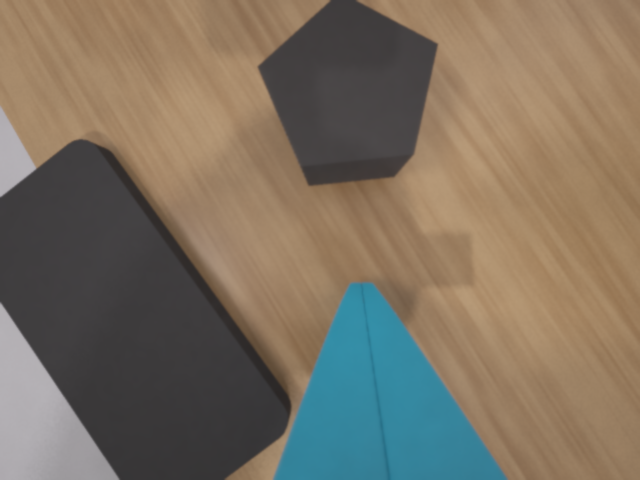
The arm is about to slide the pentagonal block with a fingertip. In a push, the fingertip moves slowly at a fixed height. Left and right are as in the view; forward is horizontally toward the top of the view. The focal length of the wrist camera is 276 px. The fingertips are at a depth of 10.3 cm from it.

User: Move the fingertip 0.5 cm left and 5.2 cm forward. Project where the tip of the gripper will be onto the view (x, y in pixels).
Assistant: (348, 149)

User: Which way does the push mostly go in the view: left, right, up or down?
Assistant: up

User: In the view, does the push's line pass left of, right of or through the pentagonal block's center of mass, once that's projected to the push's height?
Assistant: Through it

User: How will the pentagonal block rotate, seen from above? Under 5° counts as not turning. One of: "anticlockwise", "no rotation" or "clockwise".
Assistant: no rotation
